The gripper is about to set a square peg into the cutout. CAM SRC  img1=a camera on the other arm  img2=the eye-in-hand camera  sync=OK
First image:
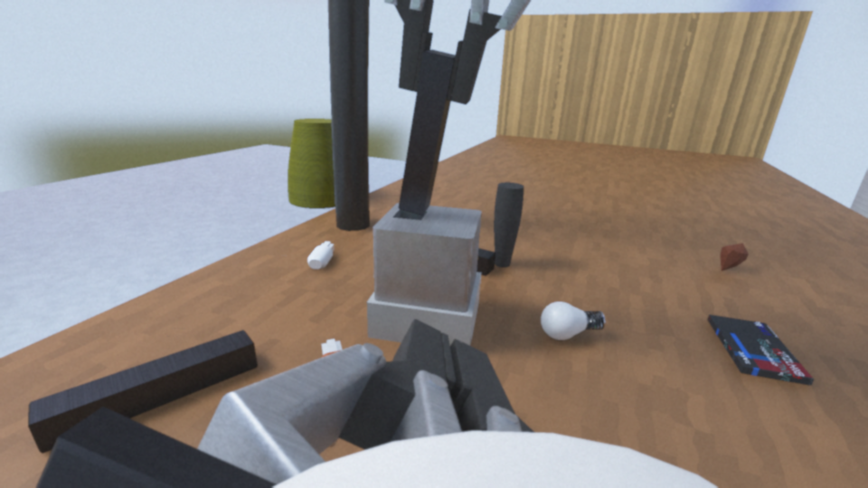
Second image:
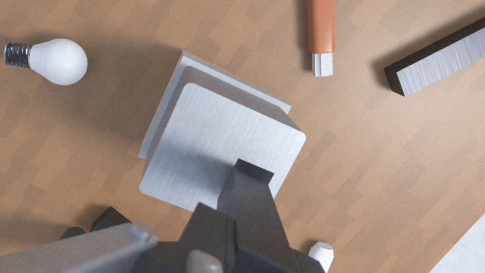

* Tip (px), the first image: x=414, y=207
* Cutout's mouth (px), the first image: x=410, y=214
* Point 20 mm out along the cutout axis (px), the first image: x=410, y=186
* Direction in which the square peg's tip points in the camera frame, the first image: [-0.19, 0.84, 0.51]
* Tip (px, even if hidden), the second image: x=242, y=189
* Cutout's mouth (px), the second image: x=247, y=183
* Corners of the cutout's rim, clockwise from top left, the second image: x=238, y=158, x=274, y=173, x=256, y=207, x=220, y=193
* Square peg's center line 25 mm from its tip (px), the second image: x=244, y=204
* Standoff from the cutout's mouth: 4.2 mm
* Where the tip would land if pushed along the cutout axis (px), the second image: x=241, y=186
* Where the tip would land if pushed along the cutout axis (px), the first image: x=414, y=213

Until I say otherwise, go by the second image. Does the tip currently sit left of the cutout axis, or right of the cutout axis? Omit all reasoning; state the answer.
Left

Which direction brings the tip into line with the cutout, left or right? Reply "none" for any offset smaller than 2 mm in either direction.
Right

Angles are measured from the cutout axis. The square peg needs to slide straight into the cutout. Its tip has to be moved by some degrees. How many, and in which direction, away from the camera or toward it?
12 degrees, toward the camera.

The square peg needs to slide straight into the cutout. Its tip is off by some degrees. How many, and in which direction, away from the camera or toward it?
12 degrees, away from the camera.

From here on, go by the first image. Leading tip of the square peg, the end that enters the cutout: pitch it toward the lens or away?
Toward the lens
